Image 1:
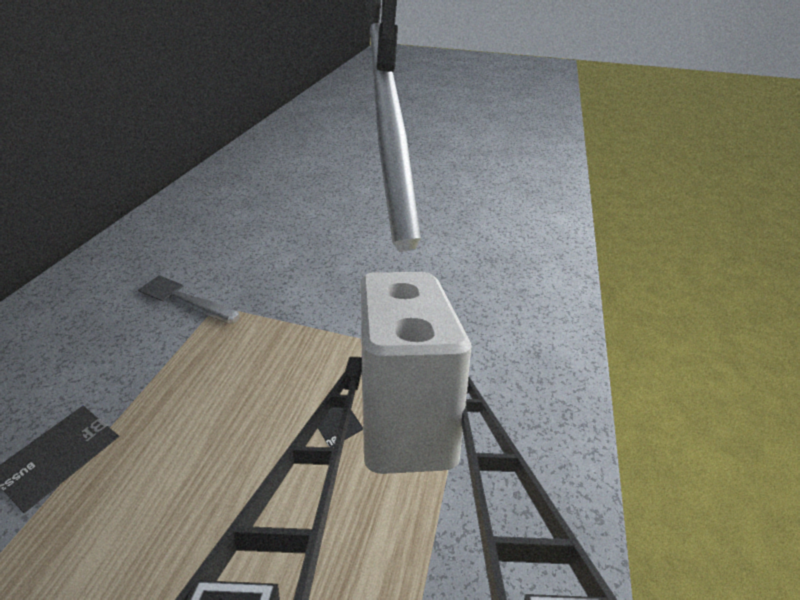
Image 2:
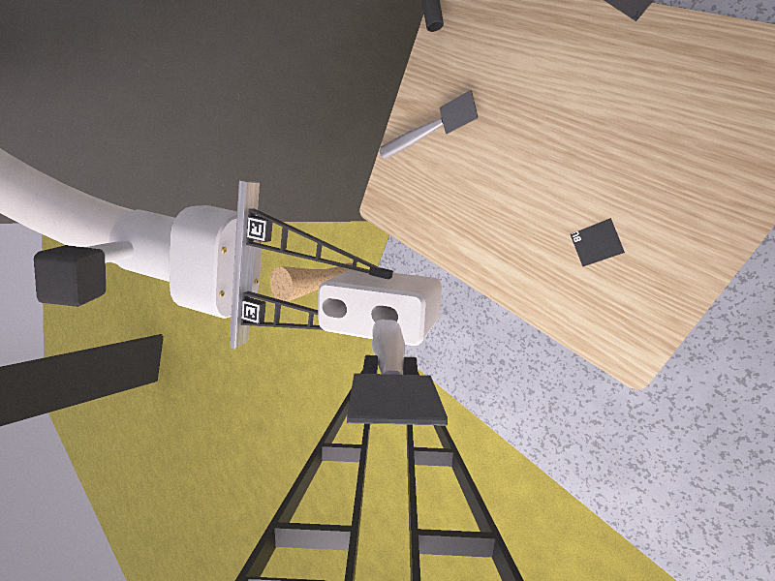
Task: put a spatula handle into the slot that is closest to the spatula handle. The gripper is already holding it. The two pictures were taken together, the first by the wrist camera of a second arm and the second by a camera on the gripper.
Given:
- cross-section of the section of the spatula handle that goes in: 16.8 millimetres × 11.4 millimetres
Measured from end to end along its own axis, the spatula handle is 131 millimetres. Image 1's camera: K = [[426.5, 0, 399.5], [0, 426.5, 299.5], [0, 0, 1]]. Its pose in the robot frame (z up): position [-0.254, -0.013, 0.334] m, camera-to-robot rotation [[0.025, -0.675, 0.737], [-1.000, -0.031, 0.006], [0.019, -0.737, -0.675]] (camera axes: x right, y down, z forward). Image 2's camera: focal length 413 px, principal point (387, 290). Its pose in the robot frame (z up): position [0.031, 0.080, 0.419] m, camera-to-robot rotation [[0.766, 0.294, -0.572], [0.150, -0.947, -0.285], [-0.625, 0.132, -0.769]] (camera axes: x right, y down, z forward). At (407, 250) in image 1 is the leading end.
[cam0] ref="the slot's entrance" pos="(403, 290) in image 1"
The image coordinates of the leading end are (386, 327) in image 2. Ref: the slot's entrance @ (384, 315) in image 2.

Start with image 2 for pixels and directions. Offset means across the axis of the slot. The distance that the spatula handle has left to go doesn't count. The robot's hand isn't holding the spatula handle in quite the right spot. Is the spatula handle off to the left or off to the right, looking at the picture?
It's off to the right.
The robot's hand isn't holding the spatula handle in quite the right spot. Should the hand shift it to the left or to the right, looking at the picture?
It should shift it to the left.
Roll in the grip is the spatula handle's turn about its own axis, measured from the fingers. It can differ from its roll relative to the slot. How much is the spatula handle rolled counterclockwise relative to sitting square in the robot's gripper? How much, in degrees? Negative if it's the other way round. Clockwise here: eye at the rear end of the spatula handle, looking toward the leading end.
0
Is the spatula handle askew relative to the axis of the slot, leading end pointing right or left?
Left
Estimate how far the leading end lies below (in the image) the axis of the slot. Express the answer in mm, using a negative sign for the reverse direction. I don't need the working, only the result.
2.5
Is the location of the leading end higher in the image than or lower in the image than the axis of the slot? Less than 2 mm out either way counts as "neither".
Lower
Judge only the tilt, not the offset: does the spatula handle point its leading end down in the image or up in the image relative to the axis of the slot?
Down
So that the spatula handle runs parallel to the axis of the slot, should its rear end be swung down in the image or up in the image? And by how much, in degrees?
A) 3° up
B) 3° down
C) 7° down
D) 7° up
C
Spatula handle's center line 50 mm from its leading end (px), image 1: (390, 130)
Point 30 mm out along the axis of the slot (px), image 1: (405, 219)
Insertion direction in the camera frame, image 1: [-0.03, 0.92, 0.39]
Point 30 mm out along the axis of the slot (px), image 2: (367, 330)
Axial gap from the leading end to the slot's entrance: 15.5 mm
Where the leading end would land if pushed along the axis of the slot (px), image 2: (394, 320)
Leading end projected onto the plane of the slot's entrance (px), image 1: (406, 284)
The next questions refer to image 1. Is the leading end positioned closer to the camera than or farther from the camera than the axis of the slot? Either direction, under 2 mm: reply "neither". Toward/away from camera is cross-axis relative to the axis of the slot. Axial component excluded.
Farther
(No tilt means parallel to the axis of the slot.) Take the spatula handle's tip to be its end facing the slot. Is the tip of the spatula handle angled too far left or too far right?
Too far right
